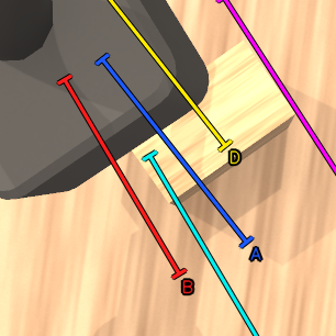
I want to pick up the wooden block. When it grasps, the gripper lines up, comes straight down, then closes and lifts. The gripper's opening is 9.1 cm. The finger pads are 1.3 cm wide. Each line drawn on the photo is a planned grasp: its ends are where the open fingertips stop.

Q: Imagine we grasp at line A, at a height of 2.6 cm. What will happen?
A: It's held firmly, and lifts cleanly.
